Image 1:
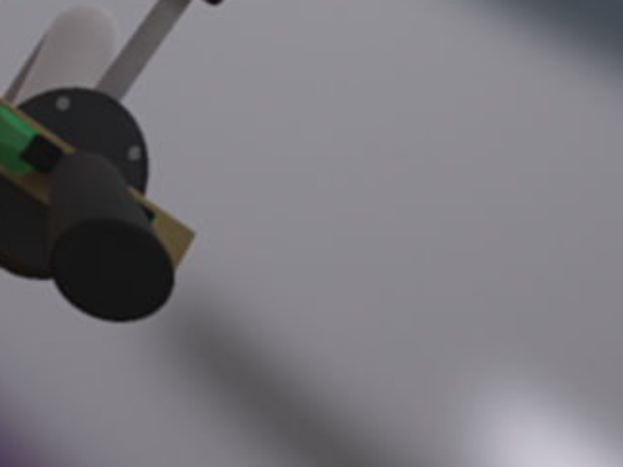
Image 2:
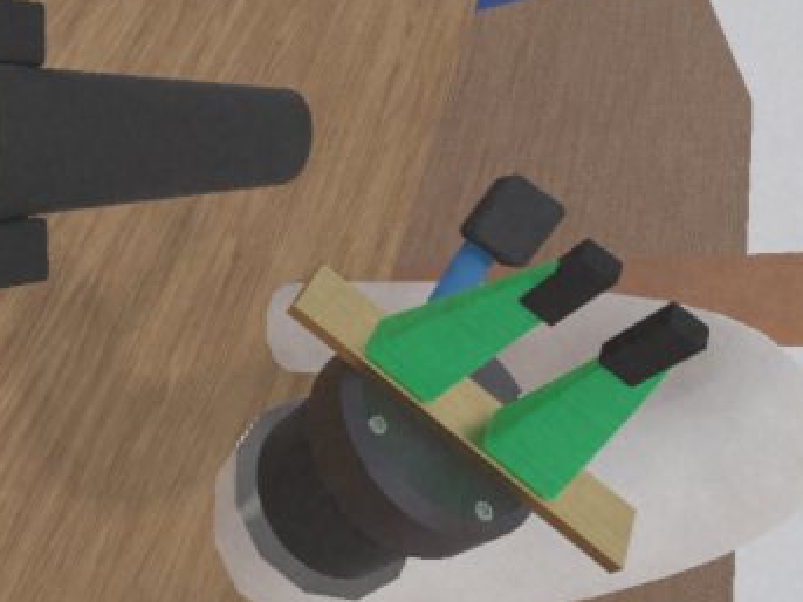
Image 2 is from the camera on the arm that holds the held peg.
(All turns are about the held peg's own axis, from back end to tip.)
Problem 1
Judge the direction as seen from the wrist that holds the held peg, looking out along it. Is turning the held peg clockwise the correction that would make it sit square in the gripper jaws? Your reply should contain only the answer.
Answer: No
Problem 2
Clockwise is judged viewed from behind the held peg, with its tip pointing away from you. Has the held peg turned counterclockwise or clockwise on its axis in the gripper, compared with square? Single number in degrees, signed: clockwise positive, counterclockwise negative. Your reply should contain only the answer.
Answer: 9
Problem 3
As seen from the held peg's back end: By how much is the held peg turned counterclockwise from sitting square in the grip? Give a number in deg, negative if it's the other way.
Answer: -9
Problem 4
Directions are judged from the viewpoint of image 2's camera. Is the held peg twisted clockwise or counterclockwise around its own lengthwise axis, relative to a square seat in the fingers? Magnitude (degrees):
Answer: 9° clockwise
